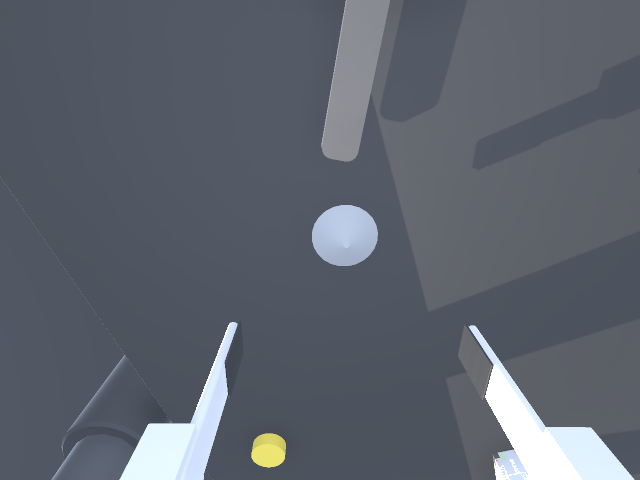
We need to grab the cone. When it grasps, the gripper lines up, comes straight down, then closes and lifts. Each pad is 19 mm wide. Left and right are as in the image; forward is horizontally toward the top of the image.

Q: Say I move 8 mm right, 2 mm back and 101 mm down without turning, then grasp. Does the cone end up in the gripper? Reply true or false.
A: false

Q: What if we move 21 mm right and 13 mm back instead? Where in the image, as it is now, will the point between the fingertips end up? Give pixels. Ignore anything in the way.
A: (392, 358)

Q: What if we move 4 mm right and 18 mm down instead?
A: (356, 317)
